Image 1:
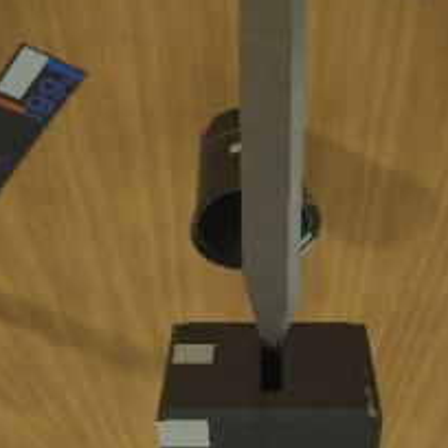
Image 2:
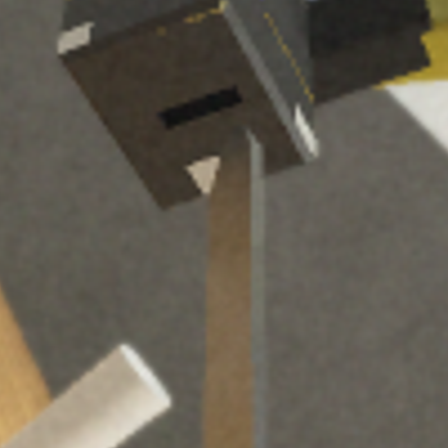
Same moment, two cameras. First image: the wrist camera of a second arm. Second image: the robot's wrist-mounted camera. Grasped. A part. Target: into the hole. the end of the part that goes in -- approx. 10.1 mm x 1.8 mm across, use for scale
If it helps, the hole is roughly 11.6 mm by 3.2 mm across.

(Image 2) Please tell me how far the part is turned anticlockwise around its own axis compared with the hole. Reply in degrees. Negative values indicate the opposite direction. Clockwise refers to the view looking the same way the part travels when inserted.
35
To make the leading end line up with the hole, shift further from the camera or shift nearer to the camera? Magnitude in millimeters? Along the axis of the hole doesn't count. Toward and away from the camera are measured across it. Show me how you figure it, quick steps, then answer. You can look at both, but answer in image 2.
Image 2: leading end at (235, 134), hole at (200, 107)
Image 1: leading end at (269, 339), hole at (271, 367)
Let g be the gap along the axis, d the offset away from image 2's camera, and s the offset to the right in image 2
s ≈ 4.7 mm
In image 2 it looks 3.5 mm out along the axis: 0.6 g + 0.8 d - 0.01 s = 3.5
In image 1 it looks -0.2 mm across the axis (right is positive): -0.91 d - 0.42 s = -0.2
Solving: g = 8.5 mm, d = -1.9 mm
=> Further, 1.9 mm
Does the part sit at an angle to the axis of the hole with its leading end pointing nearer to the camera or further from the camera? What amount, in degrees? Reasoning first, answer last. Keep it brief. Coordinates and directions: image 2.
If it were straight, the part would be seen about 38° from end-on
It's seen about 38° from end-on
Its rear end leans 38 - 38 = 0°
=> 0°
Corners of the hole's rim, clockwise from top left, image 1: (260, 345), (281, 345), (282, 392), (259, 392)
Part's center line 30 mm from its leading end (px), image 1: (270, 125)
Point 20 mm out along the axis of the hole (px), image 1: (271, 246)
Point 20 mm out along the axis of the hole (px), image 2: (197, 200)
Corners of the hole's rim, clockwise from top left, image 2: (155, 113), (234, 85), (244, 102), (166, 129)
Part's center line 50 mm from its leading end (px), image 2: (234, 414)
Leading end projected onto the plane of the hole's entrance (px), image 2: (235, 96)
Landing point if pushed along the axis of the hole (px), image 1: (269, 389)
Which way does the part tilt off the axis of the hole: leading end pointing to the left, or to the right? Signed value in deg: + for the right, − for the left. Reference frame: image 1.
0
